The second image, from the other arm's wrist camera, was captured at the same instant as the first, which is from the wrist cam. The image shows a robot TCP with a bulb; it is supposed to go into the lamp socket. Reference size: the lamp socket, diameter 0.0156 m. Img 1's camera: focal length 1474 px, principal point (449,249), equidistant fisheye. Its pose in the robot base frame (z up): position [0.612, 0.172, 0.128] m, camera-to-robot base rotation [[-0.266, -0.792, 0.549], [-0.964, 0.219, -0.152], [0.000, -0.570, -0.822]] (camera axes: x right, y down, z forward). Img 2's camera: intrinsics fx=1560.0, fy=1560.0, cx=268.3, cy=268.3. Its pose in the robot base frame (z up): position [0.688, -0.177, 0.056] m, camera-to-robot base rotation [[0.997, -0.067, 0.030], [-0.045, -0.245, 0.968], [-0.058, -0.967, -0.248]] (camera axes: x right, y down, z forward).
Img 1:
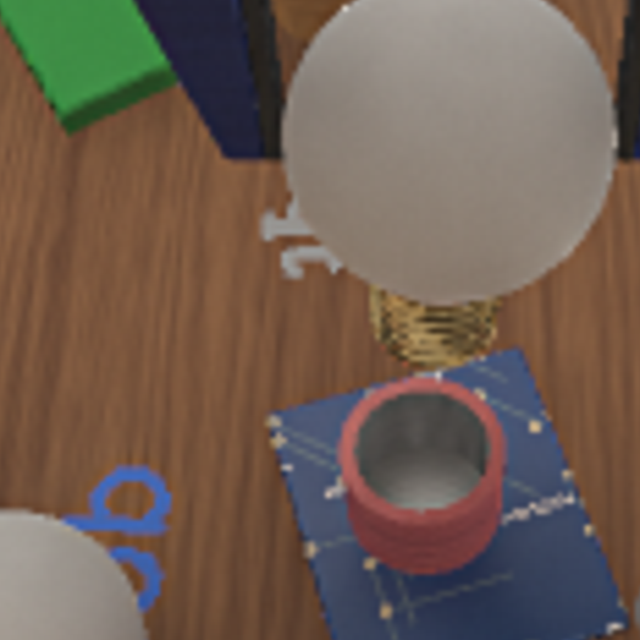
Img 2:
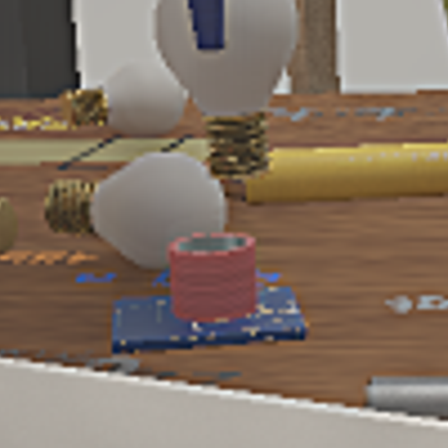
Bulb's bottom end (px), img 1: (433,318)
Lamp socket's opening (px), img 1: (422,449)
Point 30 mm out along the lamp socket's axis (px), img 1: (417,309)
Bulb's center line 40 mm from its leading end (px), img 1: (454,77)
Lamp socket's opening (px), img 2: (211,243)
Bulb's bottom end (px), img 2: (240,173)
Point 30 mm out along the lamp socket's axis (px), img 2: (201,107)
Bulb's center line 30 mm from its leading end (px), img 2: (227,34)
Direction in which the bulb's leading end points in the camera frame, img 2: [0.08, 0.95, 0.30]
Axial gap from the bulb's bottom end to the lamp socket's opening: 15.8 mm
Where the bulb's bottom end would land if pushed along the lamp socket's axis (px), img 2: (244,245)
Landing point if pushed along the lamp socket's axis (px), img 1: (434,389)
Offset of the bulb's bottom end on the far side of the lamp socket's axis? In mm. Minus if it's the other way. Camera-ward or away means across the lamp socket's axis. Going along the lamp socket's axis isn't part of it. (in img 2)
-3.4
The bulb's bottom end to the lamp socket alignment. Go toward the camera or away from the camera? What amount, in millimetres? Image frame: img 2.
Away, 3.4 mm
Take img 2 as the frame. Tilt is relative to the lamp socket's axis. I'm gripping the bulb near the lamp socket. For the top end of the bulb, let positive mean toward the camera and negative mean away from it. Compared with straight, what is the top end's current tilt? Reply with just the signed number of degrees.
3
